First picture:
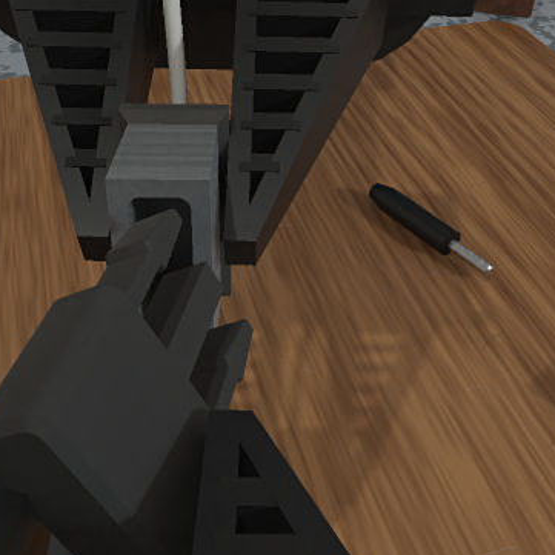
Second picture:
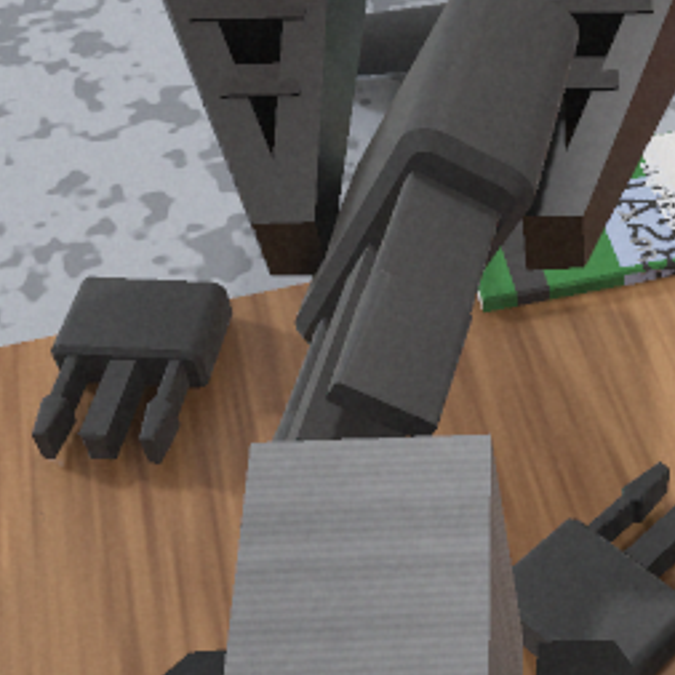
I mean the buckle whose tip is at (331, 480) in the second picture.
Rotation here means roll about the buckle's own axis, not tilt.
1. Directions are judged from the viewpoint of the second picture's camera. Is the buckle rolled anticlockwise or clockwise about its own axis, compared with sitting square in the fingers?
clockwise
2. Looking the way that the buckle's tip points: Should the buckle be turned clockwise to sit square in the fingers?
yes
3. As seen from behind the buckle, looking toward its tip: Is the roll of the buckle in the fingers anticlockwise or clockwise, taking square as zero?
anticlockwise
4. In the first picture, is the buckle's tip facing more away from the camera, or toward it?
away
